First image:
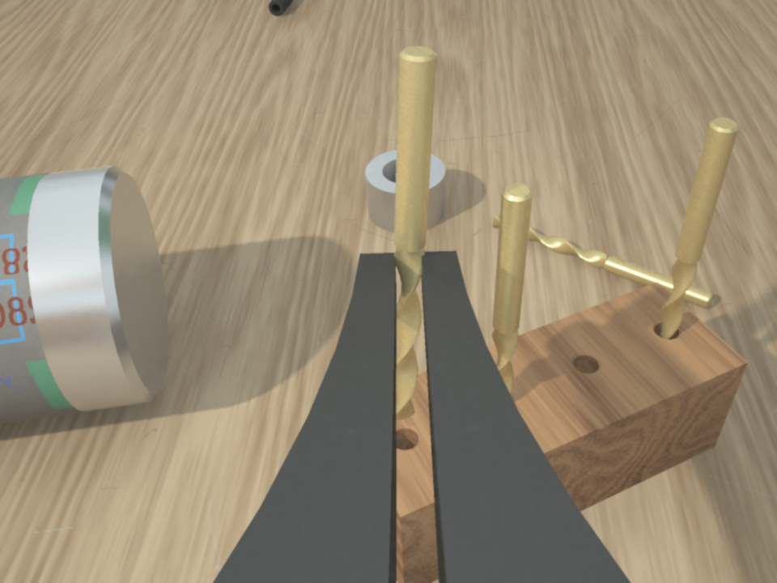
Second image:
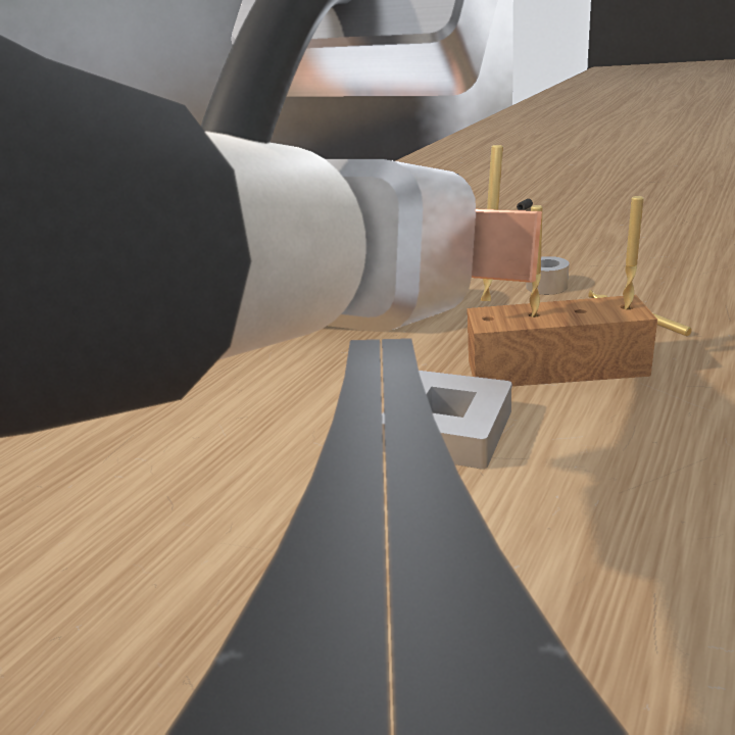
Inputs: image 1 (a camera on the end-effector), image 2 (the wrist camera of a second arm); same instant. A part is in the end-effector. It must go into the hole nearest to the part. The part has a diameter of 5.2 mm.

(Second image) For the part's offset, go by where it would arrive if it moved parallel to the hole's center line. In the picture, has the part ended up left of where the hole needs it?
Yes

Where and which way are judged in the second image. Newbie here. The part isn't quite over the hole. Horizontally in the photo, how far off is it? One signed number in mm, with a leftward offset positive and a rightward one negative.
+1.1 mm

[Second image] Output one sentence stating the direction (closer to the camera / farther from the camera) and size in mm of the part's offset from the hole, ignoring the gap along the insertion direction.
The part is 2.4 mm closer to the camera.

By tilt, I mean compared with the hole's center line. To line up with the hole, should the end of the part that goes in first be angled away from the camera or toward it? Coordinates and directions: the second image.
away

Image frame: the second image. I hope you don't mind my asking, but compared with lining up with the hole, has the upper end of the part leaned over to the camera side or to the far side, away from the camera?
Far side

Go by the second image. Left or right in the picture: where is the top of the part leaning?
Right
